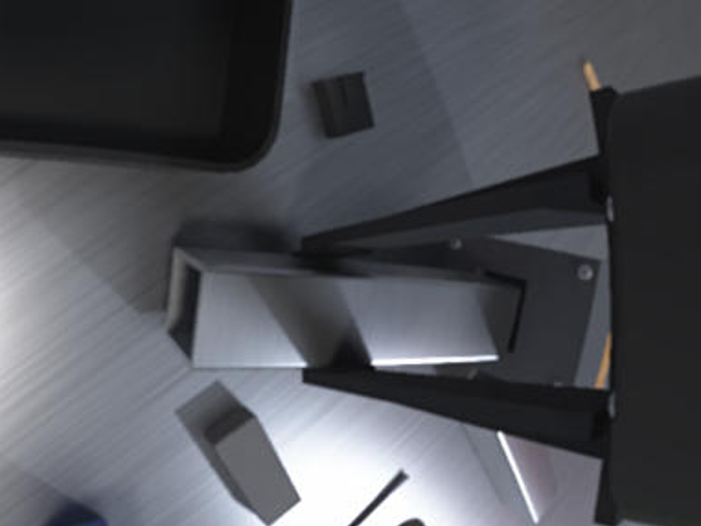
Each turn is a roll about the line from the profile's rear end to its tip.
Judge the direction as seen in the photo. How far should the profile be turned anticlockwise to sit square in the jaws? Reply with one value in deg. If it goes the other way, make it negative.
+16
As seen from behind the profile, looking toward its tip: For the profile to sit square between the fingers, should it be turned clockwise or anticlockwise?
Anticlockwise
